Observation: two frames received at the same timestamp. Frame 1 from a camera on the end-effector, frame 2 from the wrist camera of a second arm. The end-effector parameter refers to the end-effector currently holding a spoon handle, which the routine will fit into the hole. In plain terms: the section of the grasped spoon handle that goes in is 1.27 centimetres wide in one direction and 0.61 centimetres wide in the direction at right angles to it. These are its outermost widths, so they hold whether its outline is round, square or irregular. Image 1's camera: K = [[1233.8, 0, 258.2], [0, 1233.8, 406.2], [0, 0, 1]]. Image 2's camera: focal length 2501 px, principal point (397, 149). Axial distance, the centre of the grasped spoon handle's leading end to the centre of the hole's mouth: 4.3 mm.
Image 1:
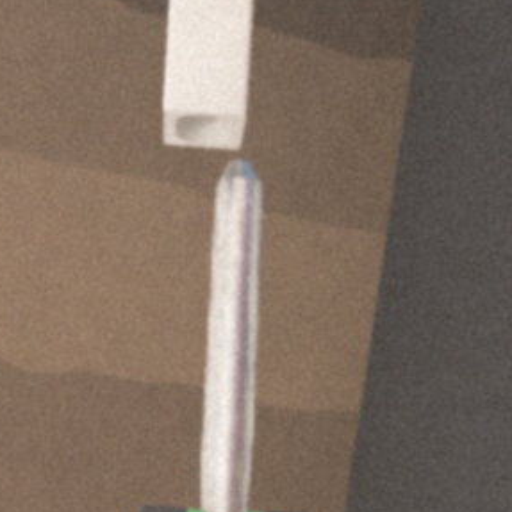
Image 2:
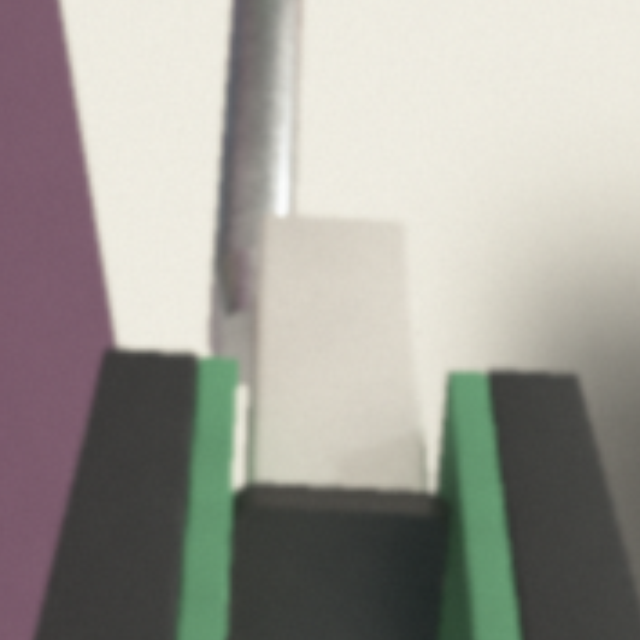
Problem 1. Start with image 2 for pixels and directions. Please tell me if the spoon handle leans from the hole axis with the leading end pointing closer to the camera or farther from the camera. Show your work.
Leading end at (248, 348)
30 mm back along its center line: (262, 93)
If it were straight, that would be at (256, 171)
The difference has a component of 83.6 px closer to the camera
At about 11.01 px/mm, that's 83.6 / 11.01 = 7.6 mm
Its back end leans asin(7.6 / 30) = 15° that way, so its leading end points farther from the camera
Answer: Farther
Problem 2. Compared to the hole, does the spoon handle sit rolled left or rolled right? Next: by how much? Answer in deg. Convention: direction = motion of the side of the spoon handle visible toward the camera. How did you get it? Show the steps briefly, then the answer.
Across its leading end, its midline runs from (223, 347) to (273, 350)
Matched to the hole, that would run from (223, 347) to (273, 350)
So it's rolled about 0°
Answer: 0°
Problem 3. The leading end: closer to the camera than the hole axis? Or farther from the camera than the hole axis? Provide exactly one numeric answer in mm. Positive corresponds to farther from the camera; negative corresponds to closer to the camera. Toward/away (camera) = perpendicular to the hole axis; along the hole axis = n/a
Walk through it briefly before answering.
Image 2: leading end at (248, 348), hole at (326, 325)
Image 1: leading end at (239, 173), hole at (203, 130)
Let g be the gap along the axis, d the offset away from image 2's camera, and s the offset to the right in image 2
s ≈ -5.6 mm
In image 2 it looks -1.6 mm out along the axis: 0.48 g - 0.88 d - 0.03 s = -1.6
In image 1 it looks 5.4 mm out along the axis: 0.96 g + 0.26 d - 0.02 s = 5.4
Solving: g = 4.3 mm, d = 4.4 mm
Answer: 4.4
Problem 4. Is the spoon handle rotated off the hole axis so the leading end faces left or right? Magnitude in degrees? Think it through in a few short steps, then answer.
Leading end at (248, 348)
30 mm back along its center line: (262, 93)
If it were straight, that would be at (256, 171)
The difference has a component of 5.1 px right
At about 12.05 px/mm, that's 5.1 / 12.05 = 0.4 mm
Its back end leans asin(0.4 / 30) = 1° that way, so its leading end points left
Answer: Left, 1°
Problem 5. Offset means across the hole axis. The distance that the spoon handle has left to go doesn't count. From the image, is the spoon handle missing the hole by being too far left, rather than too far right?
Yes
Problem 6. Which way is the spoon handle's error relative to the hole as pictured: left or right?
Left
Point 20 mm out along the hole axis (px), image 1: (194, 279)
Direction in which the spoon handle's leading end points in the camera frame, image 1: [0.04, -0.95, 0.30]
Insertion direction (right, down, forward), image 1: [0.06, -1.00, 0.05]
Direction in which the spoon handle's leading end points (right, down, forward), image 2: [0.01, 0.64, -0.77]
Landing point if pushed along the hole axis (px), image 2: (246, 378)
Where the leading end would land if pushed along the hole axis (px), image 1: (241, 142)
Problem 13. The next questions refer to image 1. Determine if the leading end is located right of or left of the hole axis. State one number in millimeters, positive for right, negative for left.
5.2
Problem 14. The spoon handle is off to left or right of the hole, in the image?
Right
